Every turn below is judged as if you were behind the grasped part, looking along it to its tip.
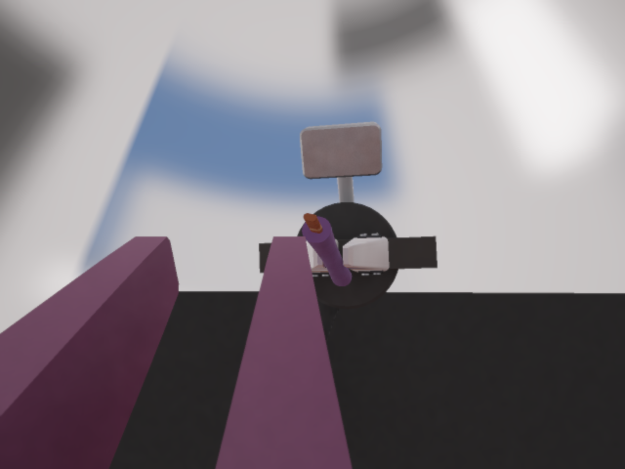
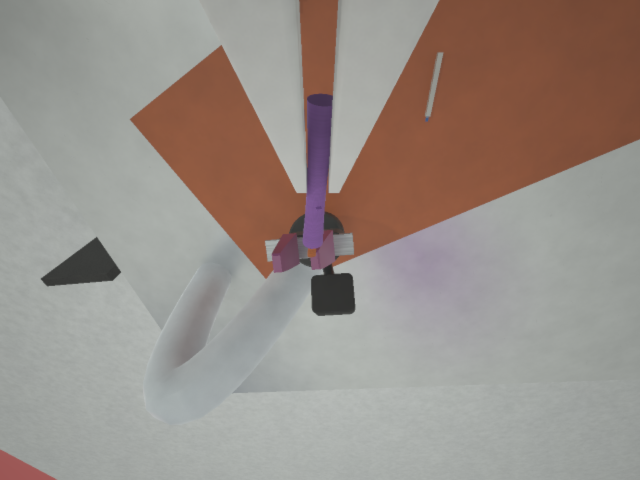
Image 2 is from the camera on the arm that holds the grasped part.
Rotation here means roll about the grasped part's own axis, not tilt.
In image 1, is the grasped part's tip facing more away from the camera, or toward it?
toward

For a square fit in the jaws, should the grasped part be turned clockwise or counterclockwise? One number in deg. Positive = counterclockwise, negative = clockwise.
-17
